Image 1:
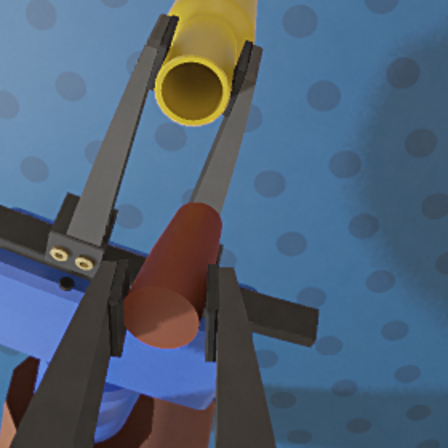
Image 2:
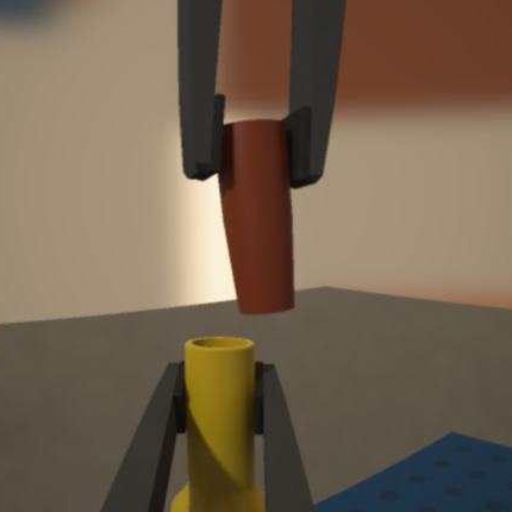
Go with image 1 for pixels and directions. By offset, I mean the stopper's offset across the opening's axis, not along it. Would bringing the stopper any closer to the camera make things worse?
No

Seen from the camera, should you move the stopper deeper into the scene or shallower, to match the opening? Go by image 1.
Shallower

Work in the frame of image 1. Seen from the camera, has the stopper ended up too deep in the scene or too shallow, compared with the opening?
Too deep

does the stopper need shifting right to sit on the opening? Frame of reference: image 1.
no

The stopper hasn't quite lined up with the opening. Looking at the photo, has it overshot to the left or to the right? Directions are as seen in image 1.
It has overshot to the right.

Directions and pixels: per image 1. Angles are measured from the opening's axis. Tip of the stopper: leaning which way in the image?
Right

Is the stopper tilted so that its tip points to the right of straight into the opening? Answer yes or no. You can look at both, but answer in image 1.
yes
